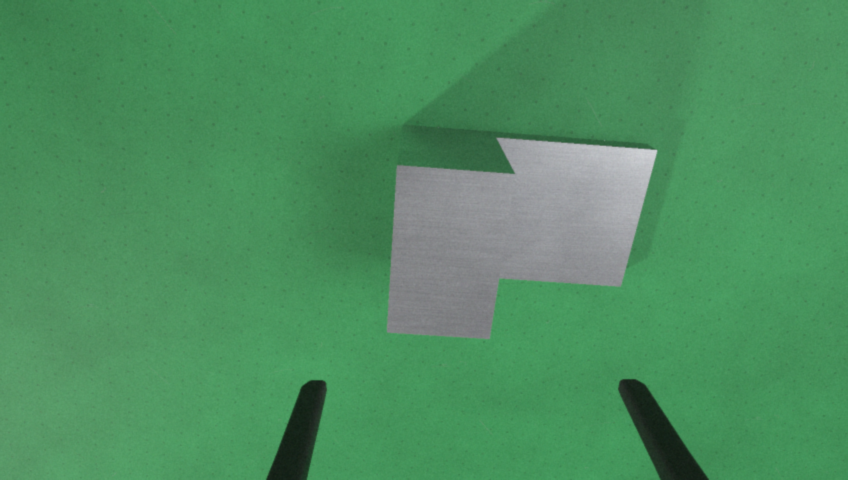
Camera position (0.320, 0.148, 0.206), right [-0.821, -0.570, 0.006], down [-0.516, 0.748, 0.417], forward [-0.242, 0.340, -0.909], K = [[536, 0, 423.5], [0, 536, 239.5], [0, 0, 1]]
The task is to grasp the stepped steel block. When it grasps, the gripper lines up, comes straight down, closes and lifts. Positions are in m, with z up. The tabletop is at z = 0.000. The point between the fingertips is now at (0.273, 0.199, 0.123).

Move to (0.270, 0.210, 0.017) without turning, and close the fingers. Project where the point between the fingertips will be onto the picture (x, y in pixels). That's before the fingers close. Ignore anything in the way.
(437, 222)

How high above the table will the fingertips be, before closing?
0.017 m

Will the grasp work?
Yes

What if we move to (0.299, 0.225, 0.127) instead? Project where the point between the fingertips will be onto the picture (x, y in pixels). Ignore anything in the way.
(282, 425)

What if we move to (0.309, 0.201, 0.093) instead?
(329, 232)
